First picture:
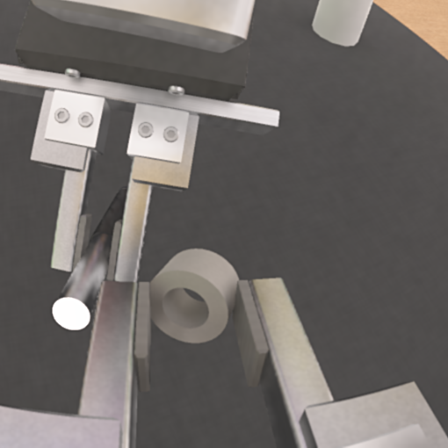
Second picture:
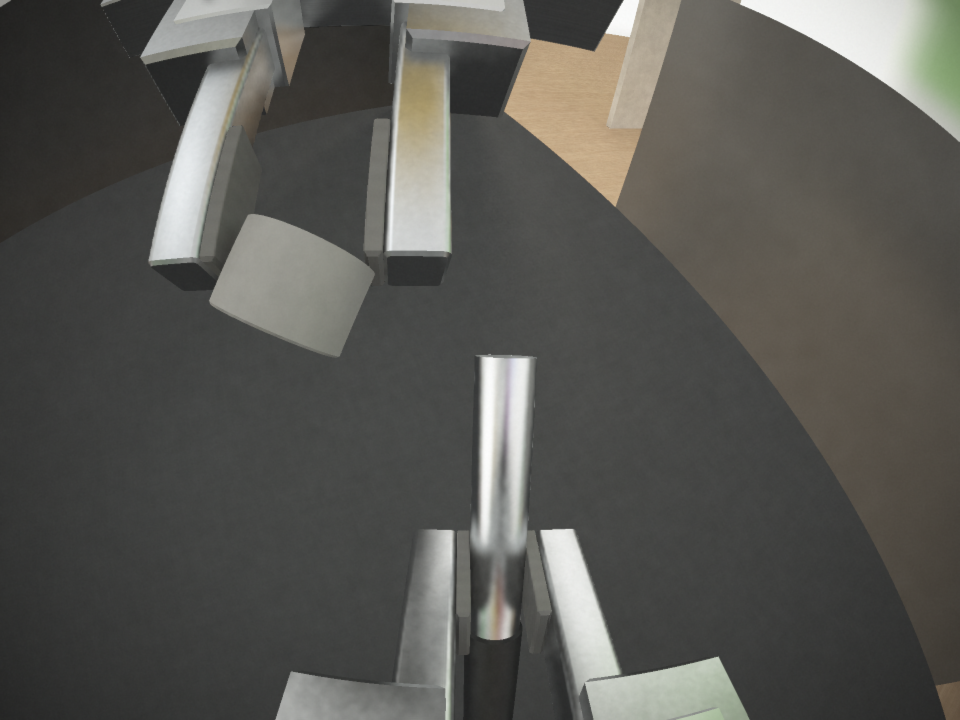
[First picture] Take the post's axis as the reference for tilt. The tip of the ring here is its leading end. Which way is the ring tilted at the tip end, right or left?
Right
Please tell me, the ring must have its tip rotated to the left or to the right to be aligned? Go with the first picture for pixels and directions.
To the left.
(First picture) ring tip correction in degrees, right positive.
-21
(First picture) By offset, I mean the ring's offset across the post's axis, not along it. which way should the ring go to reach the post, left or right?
left
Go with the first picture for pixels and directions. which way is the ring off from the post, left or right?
right
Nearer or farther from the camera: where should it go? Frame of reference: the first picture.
farther
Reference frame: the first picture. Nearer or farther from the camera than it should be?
nearer
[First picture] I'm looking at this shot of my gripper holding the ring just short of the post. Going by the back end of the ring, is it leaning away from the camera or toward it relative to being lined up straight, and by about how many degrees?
Away from the camera, 7°
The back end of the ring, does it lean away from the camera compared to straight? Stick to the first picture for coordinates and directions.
Yes
